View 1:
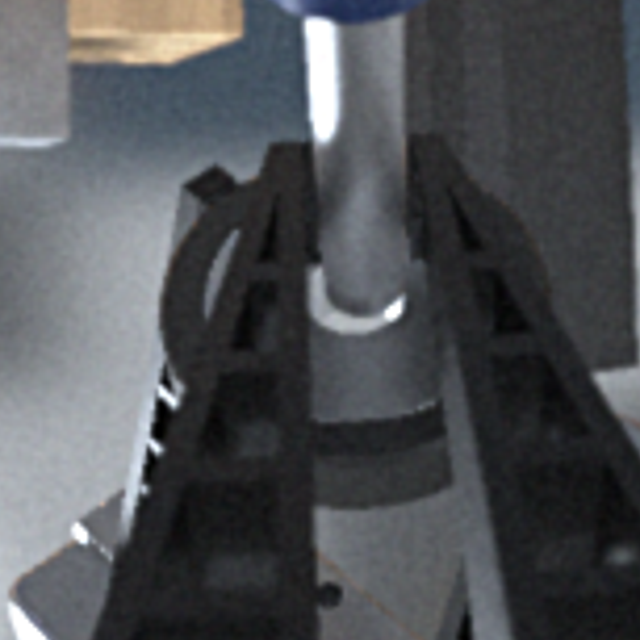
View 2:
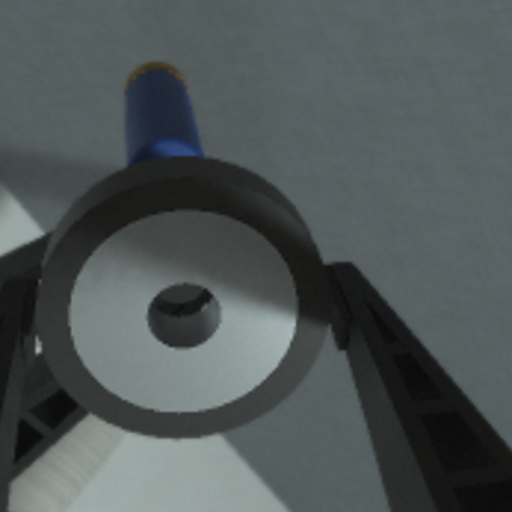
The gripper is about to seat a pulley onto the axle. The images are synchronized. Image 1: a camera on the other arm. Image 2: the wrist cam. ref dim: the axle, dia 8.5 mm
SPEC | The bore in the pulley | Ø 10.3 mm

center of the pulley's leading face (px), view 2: [180, 286]
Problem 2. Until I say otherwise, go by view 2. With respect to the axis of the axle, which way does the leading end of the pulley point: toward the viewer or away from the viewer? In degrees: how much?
0 degrees
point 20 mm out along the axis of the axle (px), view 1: [366, 385]
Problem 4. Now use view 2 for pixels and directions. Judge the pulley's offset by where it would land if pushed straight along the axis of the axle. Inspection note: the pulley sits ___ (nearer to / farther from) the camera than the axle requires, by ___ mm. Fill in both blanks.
Farther from, 1.3 mm
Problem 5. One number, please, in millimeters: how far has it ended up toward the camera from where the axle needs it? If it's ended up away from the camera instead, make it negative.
-1.3 mm
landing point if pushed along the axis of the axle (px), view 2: [180, 285]
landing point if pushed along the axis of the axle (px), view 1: [354, 292]
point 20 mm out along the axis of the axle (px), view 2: [186, 341]
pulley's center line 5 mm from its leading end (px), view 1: [355, 319]
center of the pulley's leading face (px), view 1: [354, 292]
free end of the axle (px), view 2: [179, 278]
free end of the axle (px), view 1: [364, 285]
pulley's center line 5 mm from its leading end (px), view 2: [182, 300]
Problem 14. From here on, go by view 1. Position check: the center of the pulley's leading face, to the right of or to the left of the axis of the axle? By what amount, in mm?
1.0 mm left
